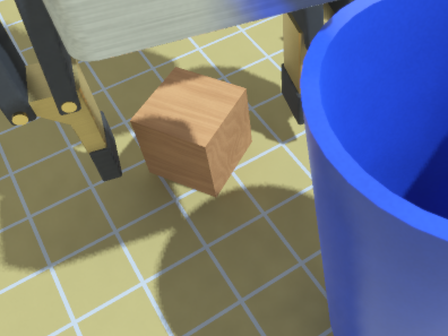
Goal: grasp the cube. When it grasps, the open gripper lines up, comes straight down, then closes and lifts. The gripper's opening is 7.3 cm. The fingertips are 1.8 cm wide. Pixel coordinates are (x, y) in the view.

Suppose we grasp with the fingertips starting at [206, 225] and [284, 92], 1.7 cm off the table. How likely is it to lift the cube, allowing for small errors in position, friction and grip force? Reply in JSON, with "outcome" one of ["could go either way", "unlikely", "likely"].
{"outcome": "could go either way"}
